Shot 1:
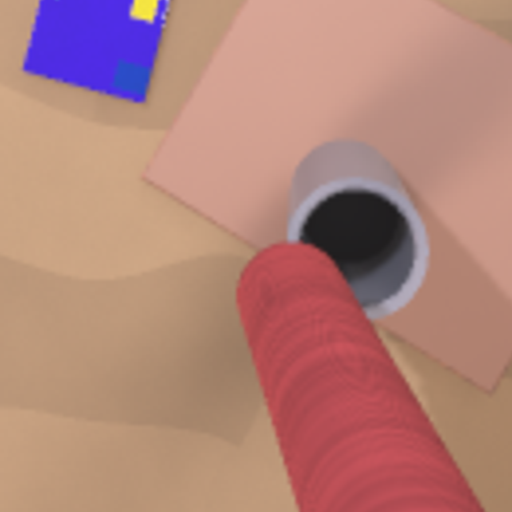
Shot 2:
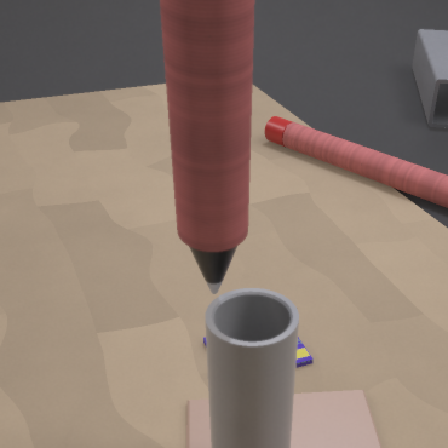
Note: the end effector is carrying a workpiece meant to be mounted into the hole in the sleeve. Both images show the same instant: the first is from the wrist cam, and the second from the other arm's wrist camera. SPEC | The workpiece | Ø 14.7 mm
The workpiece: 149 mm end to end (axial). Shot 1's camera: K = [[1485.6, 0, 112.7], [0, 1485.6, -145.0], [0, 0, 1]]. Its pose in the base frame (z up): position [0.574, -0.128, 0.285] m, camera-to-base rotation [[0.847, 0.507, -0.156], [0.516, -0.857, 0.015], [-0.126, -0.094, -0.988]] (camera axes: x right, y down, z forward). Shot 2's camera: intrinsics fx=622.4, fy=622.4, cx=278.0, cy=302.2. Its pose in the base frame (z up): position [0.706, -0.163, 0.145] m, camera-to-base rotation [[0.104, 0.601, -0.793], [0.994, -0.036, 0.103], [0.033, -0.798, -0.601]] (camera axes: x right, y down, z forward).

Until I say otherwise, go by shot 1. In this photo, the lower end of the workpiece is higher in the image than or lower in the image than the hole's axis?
Lower

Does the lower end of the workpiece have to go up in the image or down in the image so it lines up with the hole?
Up

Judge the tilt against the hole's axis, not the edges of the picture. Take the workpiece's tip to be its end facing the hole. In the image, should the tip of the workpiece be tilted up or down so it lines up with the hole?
down

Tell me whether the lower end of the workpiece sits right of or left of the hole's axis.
Left

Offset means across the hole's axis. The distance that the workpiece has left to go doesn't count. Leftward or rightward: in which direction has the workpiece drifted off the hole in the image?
Leftward

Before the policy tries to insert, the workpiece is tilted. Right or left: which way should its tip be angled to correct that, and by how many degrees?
Right, 7 degrees

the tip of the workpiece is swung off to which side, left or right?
left
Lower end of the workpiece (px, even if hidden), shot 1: [276, 263]
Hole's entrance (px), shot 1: [357, 249]
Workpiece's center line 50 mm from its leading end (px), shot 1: [325, 372]
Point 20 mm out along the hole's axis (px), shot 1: [362, 274]
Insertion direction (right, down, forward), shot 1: [0.13, 0.09, 0.99]
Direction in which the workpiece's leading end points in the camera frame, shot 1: [0.00, 0.03, 1.00]
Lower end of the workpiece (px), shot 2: [214, 291]
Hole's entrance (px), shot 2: [252, 315]
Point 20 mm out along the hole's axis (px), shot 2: [253, 236]
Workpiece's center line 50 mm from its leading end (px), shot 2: [209, 81]
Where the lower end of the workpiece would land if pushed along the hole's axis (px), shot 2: [214, 292]
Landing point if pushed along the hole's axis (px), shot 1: [276, 262]
